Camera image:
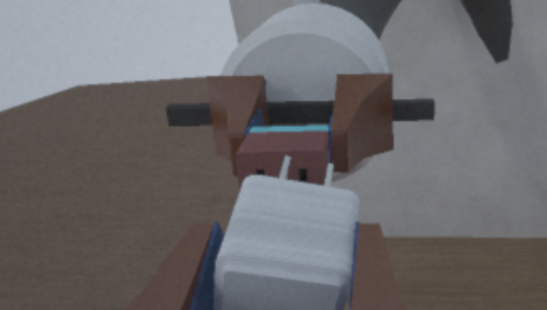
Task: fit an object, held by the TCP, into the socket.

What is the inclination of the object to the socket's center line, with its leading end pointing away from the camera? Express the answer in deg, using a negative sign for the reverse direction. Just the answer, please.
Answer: -17.6
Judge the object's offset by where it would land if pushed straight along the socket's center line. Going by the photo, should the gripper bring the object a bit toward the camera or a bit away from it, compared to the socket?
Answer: A bit away from the camera, 7.7 mm.
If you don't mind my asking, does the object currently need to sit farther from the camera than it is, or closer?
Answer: farther
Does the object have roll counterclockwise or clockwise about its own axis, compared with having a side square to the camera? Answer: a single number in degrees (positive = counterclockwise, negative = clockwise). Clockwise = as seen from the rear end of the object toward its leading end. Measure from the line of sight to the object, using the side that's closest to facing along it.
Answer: 1.3
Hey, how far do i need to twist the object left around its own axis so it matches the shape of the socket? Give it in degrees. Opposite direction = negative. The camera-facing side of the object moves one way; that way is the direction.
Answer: 13.2
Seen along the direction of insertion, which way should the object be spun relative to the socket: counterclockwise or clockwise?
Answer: It should be spun counterclockwise.
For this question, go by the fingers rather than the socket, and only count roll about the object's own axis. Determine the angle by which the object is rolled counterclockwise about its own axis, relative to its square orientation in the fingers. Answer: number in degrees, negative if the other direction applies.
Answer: -13.2
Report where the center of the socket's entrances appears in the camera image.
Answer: (282, 179)
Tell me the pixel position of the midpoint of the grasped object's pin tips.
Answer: (308, 167)
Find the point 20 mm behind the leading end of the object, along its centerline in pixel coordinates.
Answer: (298, 215)
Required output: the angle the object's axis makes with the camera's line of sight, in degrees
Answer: 41.9
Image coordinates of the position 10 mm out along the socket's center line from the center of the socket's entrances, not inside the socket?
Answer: (277, 194)
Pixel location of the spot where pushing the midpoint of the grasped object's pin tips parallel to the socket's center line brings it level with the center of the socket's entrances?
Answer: (309, 163)
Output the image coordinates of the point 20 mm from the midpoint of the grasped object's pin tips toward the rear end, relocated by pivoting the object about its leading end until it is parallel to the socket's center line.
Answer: (300, 197)
